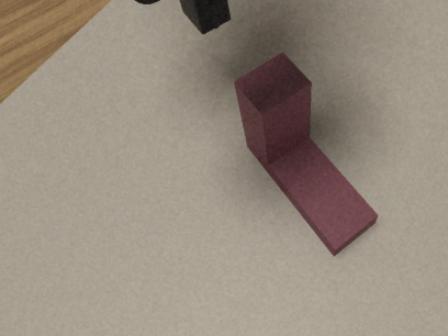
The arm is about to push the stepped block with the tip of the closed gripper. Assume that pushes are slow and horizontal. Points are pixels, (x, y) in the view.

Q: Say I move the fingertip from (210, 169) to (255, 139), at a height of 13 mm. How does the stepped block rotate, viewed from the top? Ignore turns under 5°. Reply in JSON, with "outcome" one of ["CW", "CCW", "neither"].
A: {"outcome": "CW"}
